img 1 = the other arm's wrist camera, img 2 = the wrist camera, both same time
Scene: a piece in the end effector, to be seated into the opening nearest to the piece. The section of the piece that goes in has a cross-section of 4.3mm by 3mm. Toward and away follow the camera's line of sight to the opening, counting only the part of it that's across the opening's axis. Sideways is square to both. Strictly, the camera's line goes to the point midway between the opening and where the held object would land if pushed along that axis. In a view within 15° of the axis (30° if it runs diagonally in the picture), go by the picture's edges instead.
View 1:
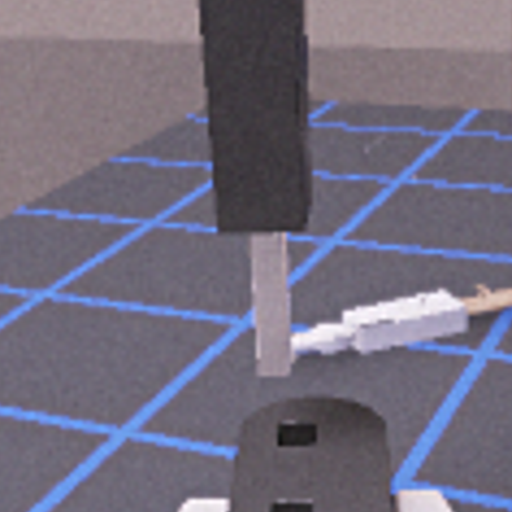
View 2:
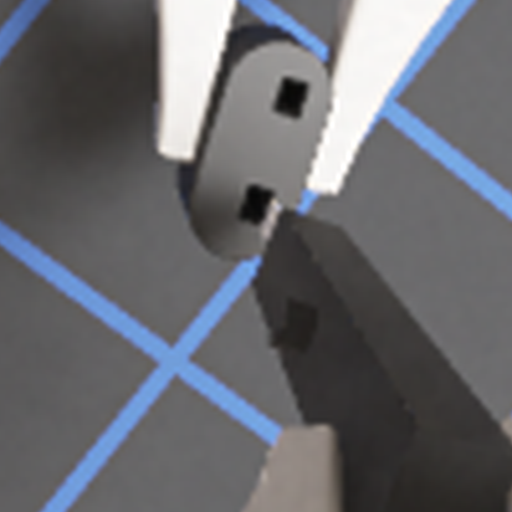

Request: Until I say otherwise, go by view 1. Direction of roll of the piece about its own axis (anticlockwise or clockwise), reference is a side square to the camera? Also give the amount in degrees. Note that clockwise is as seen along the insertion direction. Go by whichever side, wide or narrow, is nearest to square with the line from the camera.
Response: Can't tell exactly from this view: somewhere between 21 degrees clockwise and 25 degrees anticlockwise. I'd look again from closer, or from another side.
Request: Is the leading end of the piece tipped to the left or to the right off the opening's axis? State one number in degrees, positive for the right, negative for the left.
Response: 0
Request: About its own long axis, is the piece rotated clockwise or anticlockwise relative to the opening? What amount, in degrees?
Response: Hard to tell from this view: probably between 21 degrees clockwise and 17 degrees anticlockwise. I'd look again from closer, or from another side.
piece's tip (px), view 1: (275,367)
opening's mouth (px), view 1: (296,432)
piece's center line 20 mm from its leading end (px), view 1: (263,167)
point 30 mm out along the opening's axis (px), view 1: (279,135)
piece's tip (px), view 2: (276,221)
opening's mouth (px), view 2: (256,205)
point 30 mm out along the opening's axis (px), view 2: (294,274)
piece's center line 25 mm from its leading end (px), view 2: (311,281)
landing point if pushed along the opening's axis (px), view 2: (268,206)
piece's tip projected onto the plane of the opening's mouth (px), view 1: (279,433)
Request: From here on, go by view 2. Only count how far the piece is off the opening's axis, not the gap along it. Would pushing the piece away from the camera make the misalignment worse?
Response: Yes
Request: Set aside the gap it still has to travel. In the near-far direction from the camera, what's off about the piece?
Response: It's too far from the camera.
